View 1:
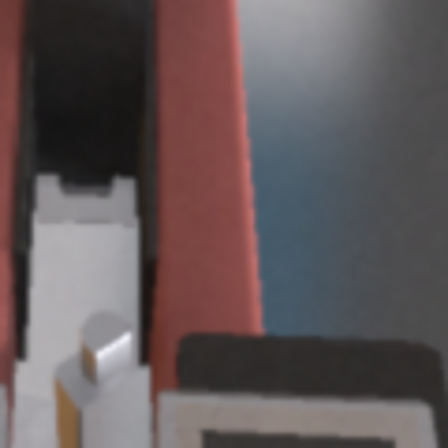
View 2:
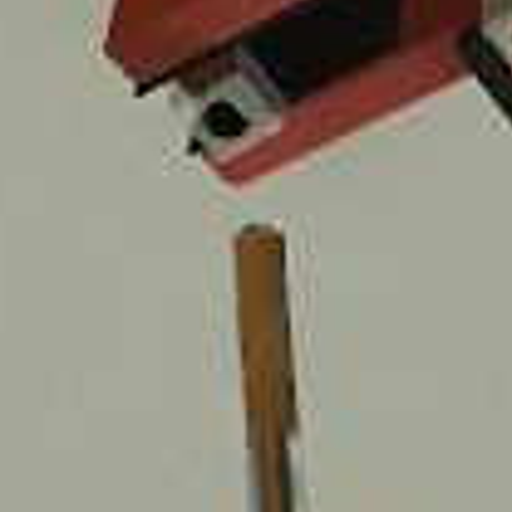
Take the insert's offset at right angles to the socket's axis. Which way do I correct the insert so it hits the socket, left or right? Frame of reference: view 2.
left
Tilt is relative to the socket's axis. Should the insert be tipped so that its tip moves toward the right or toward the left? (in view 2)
Its tip should move toward the right.
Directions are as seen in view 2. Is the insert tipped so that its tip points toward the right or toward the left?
Its tip points toward the left.
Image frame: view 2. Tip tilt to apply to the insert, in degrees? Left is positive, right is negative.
-3.1°
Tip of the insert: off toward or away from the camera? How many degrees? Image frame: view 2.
Away, 1.7°
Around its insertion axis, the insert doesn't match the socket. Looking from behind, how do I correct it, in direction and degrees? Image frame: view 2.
Counter-clockwise by 35.0°
